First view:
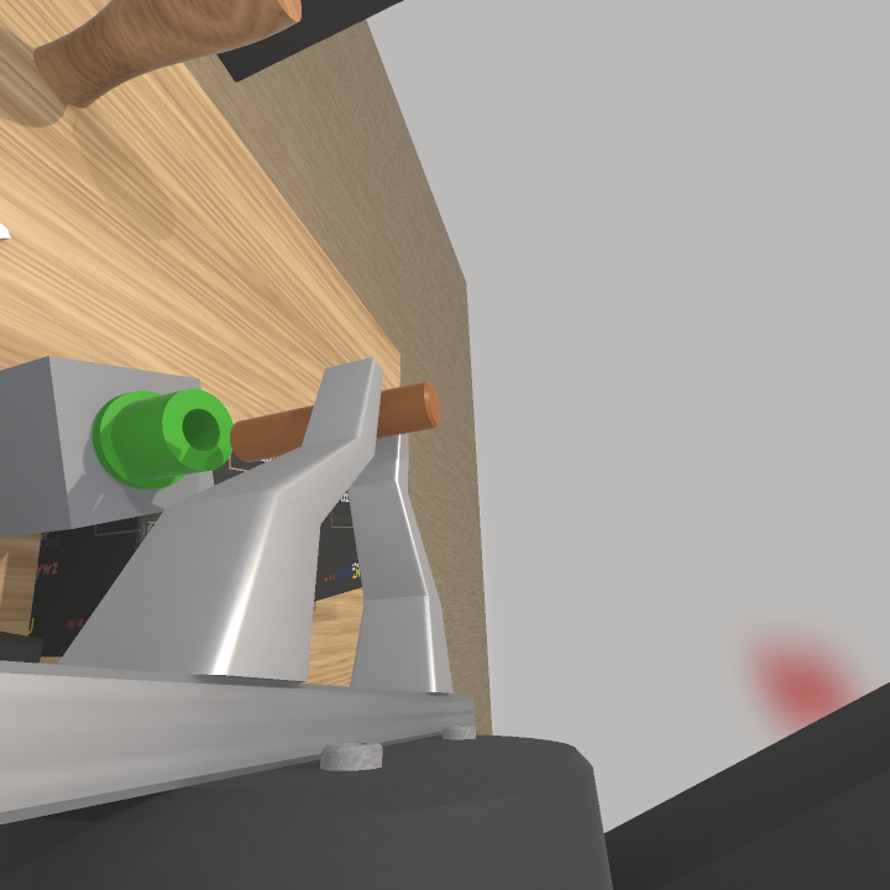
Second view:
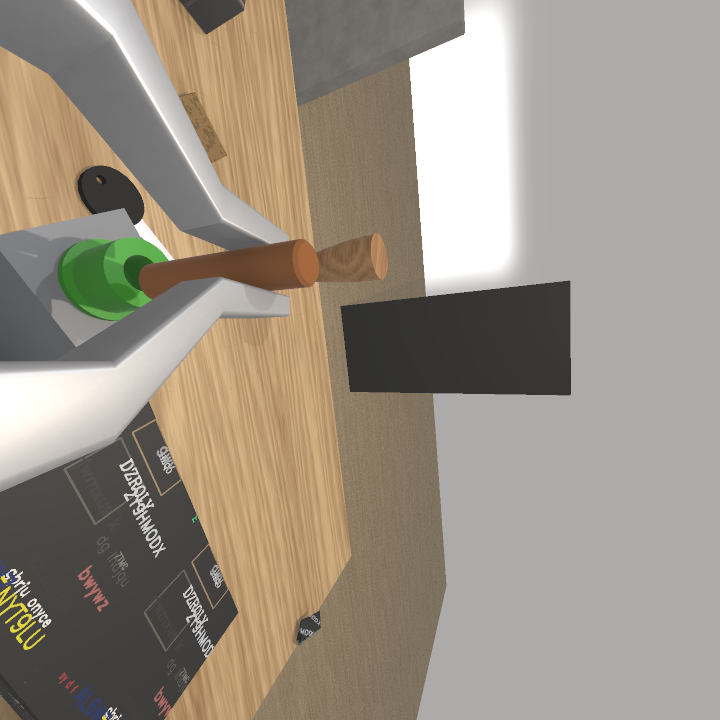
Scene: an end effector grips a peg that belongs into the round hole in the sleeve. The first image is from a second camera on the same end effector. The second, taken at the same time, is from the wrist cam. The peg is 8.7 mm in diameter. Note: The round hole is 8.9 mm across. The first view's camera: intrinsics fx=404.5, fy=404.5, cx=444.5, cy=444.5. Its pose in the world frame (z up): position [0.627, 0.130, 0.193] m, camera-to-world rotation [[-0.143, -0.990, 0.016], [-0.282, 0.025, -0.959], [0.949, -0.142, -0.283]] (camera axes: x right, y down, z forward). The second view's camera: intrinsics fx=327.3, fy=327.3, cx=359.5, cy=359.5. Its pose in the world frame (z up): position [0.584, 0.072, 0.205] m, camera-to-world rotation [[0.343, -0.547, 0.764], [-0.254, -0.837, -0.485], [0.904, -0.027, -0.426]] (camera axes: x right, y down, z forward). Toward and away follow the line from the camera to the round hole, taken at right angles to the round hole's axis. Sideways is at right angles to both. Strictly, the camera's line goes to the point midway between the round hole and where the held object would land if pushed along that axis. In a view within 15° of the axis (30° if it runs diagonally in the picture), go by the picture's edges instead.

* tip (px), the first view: (243, 441)
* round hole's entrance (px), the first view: (202, 429)
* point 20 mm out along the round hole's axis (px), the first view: (283, 414)
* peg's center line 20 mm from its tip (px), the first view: (329, 424)
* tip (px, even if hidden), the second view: (155, 283)
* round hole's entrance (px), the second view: (142, 273)
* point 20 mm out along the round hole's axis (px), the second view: (198, 260)
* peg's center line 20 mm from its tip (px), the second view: (220, 274)
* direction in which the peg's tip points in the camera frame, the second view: [-0.92, 0.00, 0.39]
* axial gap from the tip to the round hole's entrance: 8 mm
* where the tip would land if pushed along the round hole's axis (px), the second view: (134, 287)
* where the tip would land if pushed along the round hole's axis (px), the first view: (213, 447)

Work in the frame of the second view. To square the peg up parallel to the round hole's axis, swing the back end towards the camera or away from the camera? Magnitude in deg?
2° towards

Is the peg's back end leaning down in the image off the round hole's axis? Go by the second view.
yes

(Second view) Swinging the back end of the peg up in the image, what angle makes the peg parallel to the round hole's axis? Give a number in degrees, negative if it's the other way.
3

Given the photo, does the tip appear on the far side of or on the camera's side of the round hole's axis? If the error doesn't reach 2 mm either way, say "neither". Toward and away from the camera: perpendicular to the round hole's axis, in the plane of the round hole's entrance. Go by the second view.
camera's side

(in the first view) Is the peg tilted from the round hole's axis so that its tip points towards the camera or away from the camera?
towards

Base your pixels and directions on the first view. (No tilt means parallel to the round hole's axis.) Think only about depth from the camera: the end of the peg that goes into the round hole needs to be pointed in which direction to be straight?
Away from the camera

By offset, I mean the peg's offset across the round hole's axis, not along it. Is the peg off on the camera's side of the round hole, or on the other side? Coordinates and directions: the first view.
the other side
